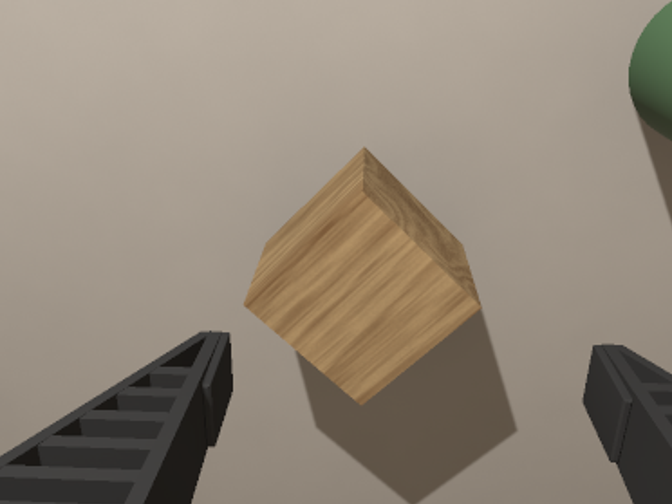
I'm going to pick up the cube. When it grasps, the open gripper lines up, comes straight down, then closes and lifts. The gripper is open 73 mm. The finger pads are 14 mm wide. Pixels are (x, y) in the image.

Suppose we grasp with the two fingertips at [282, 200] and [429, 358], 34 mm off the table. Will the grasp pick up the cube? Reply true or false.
true
